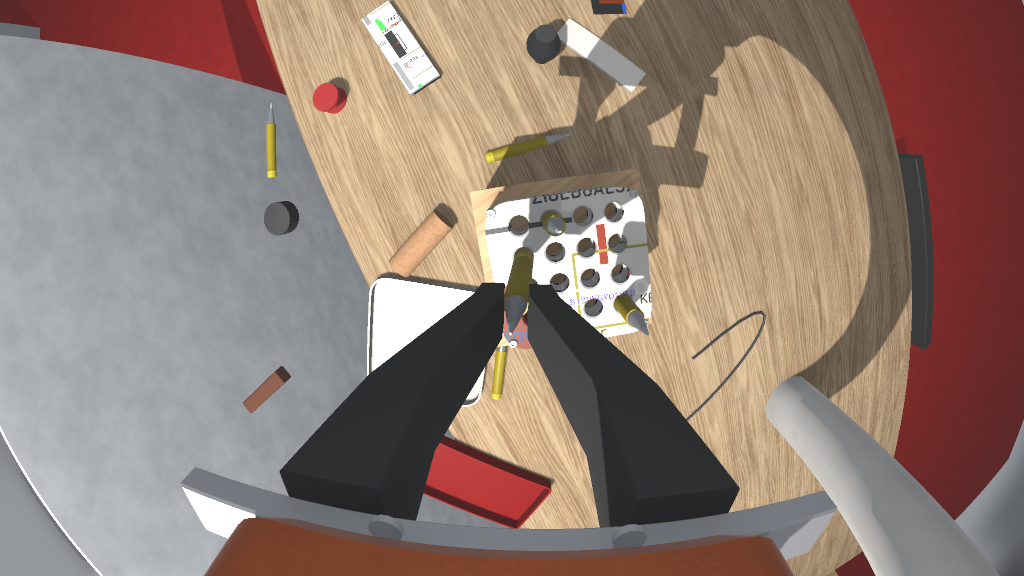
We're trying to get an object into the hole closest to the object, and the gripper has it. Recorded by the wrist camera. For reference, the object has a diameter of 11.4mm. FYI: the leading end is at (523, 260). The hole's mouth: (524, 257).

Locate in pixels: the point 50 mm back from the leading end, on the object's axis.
(517, 295)
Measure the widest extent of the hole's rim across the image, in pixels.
20 px
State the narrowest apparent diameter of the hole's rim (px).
20 px
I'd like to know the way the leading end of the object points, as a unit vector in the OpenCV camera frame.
[0.08, -0.38, 0.92]
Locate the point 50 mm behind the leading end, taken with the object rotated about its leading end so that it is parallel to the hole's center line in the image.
(524, 283)
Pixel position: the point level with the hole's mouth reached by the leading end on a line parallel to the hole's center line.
(523, 255)
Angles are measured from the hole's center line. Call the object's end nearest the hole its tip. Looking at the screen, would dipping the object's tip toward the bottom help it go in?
Yes
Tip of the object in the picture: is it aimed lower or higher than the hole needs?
higher
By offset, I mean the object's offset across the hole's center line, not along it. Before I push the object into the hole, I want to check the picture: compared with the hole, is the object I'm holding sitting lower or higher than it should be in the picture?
higher
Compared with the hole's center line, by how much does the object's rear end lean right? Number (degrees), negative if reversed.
-4
